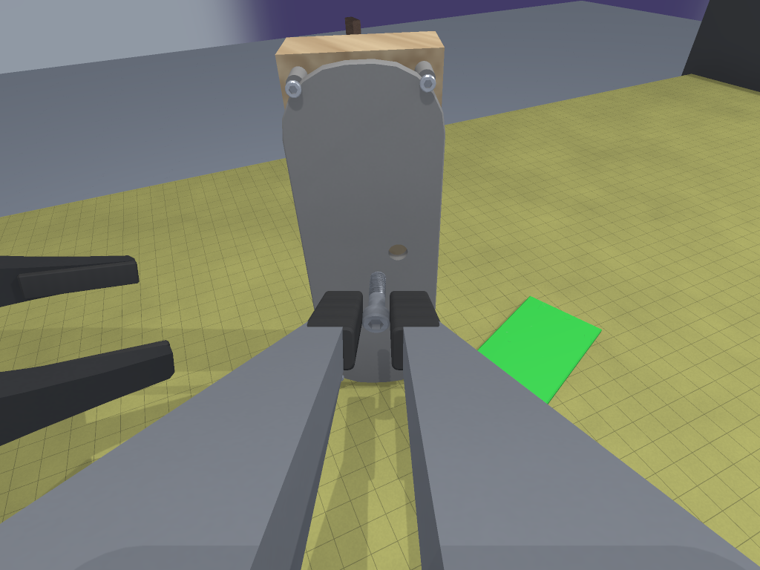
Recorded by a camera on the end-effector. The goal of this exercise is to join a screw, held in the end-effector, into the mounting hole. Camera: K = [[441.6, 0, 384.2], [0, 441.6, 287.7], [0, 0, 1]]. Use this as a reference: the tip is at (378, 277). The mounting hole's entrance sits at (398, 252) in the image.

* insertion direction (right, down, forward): [-0.03, -0.65, 0.76]
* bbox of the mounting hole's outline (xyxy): [388, 244, 407, 260]
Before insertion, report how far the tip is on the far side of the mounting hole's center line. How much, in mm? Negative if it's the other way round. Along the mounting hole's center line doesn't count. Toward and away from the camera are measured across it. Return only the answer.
-2
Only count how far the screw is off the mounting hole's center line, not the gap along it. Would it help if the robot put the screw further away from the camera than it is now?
Yes
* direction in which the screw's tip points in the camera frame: [0.02, -0.66, 0.75]
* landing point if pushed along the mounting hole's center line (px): (377, 249)
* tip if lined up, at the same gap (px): (400, 280)
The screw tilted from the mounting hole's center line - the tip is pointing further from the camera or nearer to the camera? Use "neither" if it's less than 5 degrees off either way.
neither
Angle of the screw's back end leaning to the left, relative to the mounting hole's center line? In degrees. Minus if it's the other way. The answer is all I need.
3
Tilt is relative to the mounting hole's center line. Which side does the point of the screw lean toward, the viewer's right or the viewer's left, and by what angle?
The viewer's right, 3°
